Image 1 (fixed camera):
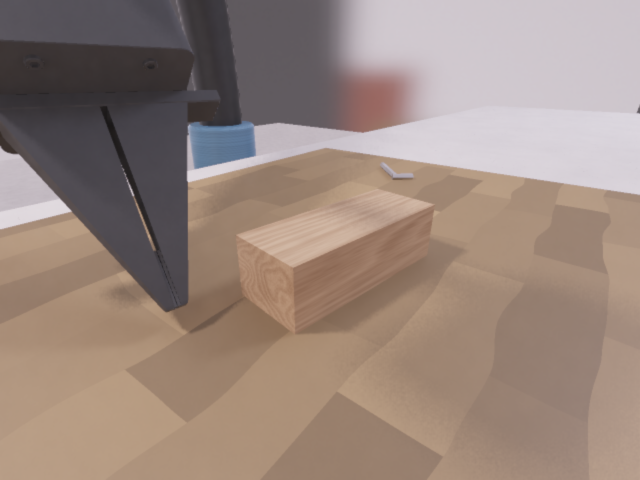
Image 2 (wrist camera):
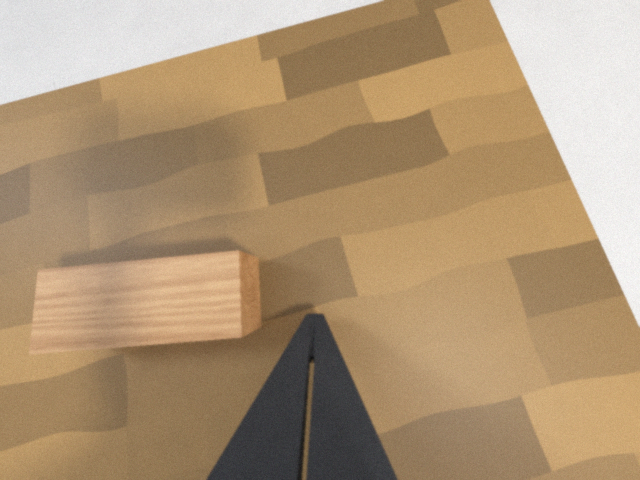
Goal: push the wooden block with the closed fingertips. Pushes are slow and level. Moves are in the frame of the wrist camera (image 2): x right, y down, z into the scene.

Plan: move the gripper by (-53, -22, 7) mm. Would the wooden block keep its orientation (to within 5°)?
No

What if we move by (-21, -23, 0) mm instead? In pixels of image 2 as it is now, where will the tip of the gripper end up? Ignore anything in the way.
(269, 267)

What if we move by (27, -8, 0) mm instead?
(373, 299)

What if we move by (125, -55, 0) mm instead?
(587, 196)

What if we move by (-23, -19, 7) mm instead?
(267, 272)
